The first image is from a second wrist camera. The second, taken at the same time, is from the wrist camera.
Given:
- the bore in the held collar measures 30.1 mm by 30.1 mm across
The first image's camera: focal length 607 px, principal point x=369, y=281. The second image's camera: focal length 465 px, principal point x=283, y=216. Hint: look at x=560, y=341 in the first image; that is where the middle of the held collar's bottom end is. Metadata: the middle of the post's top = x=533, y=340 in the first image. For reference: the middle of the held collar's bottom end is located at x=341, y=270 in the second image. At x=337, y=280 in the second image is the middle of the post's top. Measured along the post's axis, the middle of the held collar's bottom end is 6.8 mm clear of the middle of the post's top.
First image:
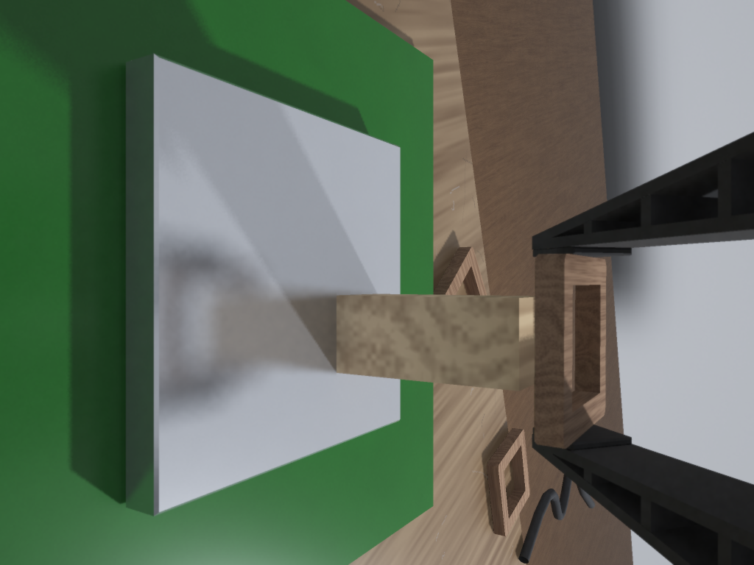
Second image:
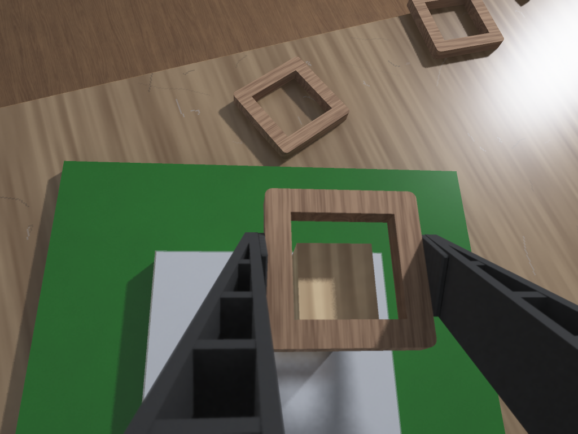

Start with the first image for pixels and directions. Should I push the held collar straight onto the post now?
Yes. It's lined up and straight, so slide it straight on.
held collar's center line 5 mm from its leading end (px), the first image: x=580, y=343
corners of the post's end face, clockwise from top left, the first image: x=519, y=298, x=546, y=296, x=546, y=378, x=519, y=391
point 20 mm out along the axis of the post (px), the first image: x=612, y=345
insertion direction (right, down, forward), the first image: [-0.84, 0.00, 0.54]
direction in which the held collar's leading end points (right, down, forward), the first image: [-0.84, -0.01, 0.54]
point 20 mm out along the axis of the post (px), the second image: x=352, y=260
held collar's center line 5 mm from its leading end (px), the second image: x=345, y=265
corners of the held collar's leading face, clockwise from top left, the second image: x=263, y=198, x=407, y=201, x=427, y=350, x=264, y=352
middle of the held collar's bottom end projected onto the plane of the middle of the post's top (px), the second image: x=336, y=276
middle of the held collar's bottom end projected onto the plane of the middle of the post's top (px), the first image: x=534, y=340

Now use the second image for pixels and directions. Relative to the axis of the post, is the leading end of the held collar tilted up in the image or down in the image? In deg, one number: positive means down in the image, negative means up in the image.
0

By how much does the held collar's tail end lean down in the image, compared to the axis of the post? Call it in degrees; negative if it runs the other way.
0
